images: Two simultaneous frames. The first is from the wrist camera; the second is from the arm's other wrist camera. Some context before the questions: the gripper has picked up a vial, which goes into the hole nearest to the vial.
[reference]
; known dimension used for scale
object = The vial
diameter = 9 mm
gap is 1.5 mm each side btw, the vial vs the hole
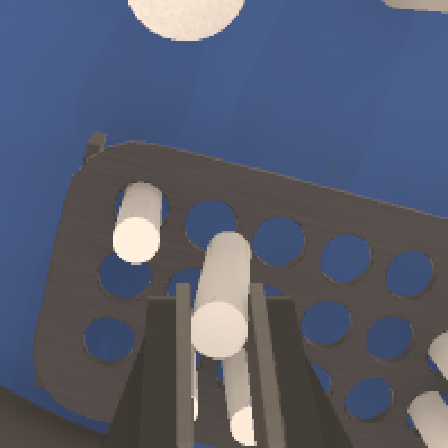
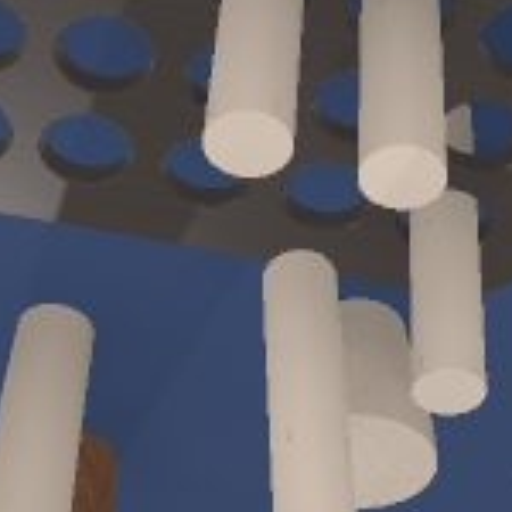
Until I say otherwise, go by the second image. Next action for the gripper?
Swing the vial's tail end 5 degrees left, pivoting on its tip. Move the vial 3 mm right and 2 mm farther from the camera. Then guide it straight in.
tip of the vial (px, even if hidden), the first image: (228, 251)
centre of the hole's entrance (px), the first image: (210, 226)
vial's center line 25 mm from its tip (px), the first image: (224, 283)
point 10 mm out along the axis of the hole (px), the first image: (212, 237)
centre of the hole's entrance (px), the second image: (327, 197)
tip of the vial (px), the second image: (299, 272)
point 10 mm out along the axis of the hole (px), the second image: (325, 252)
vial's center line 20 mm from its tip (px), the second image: (307, 403)
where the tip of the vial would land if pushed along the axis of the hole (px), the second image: (303, 186)
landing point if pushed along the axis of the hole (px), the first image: (224, 234)

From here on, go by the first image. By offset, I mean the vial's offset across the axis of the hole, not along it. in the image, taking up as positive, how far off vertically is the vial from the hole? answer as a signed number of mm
-2 mm

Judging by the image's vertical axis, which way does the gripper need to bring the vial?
Up
